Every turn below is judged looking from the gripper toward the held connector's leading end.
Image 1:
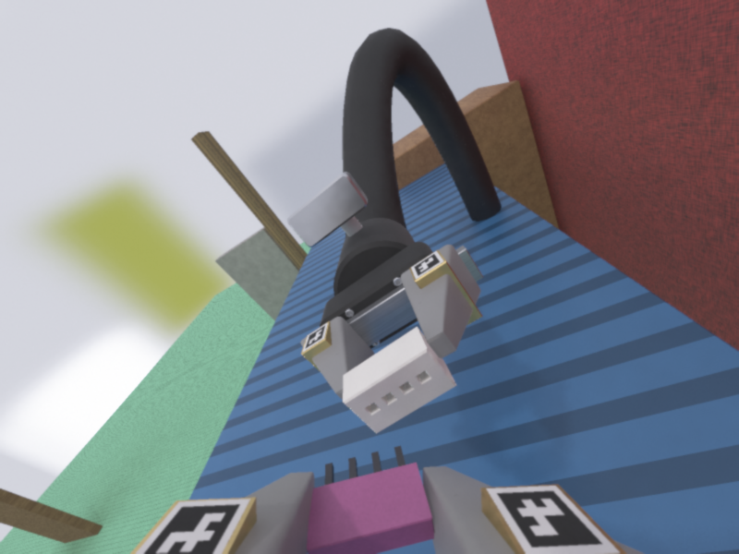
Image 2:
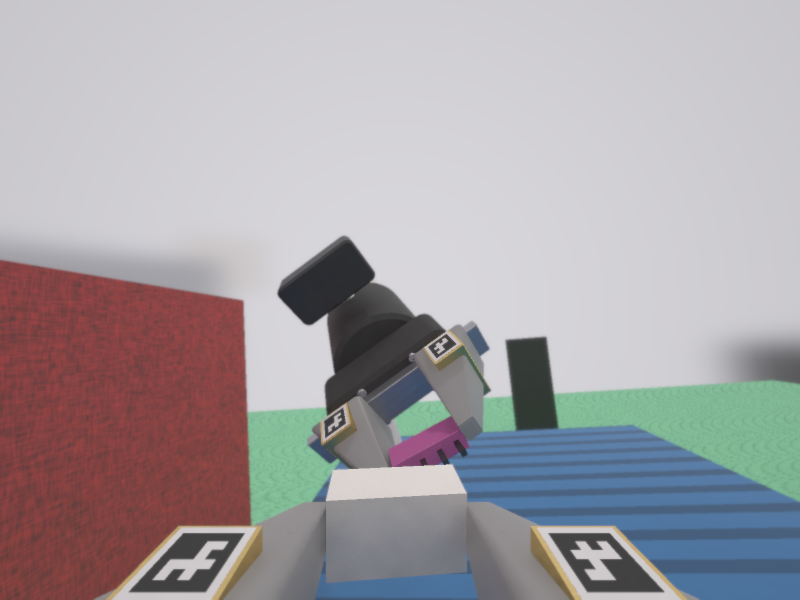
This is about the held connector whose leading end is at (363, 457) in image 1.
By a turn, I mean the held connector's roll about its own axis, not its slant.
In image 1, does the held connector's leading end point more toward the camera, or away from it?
away
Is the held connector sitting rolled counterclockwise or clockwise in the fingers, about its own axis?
counterclockwise
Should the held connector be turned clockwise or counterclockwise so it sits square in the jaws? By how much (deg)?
clockwise, 10°
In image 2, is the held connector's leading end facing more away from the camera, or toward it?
toward
